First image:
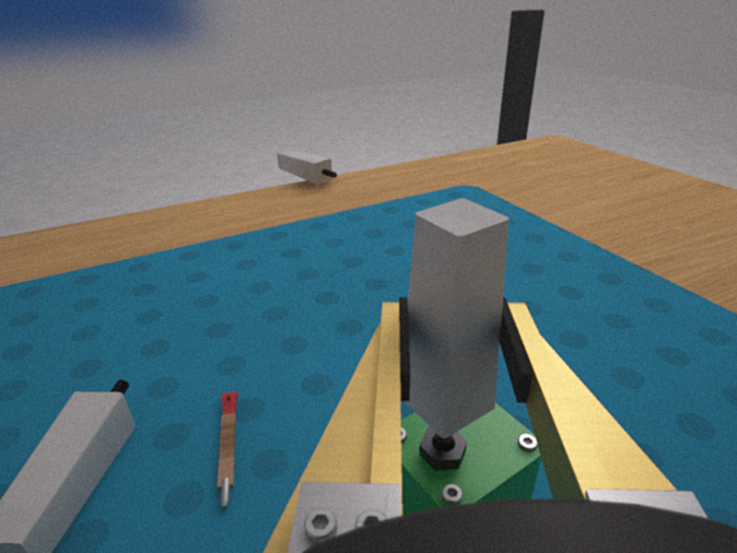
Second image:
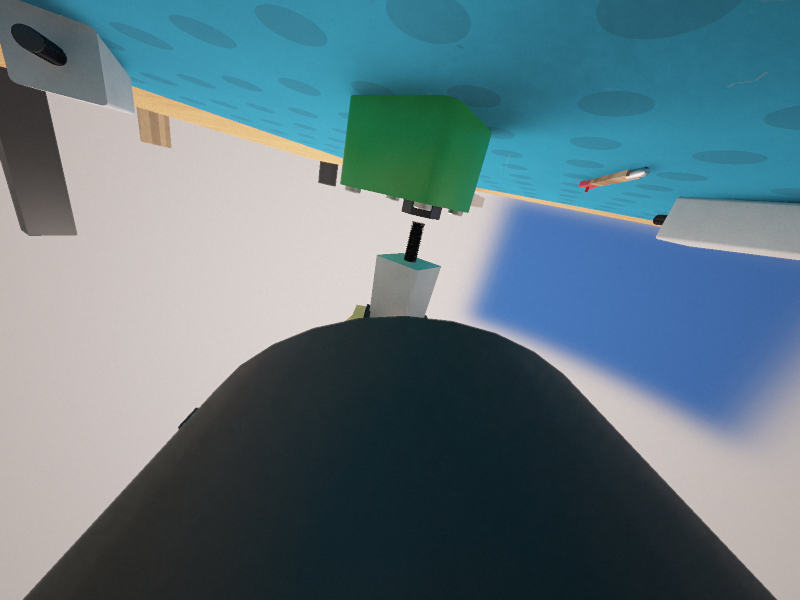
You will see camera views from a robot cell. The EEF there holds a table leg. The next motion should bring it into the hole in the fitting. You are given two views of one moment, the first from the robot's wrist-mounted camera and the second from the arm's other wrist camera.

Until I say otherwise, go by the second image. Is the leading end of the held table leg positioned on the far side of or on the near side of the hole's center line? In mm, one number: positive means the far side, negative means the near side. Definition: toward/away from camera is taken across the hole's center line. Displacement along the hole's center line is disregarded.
0
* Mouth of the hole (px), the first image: (443, 442)
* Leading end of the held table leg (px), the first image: (443, 436)
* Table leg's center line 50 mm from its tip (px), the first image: (453, 313)
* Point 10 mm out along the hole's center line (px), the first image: (445, 421)
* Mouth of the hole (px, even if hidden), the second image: (420, 215)
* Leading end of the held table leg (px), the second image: (418, 222)
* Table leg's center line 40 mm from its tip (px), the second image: (398, 309)
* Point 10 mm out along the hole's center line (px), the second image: (414, 240)
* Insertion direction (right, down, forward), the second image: [0.20, -0.91, -0.37]
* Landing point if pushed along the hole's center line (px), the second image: (420, 215)
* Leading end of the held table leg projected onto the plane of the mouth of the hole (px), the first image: (443, 442)
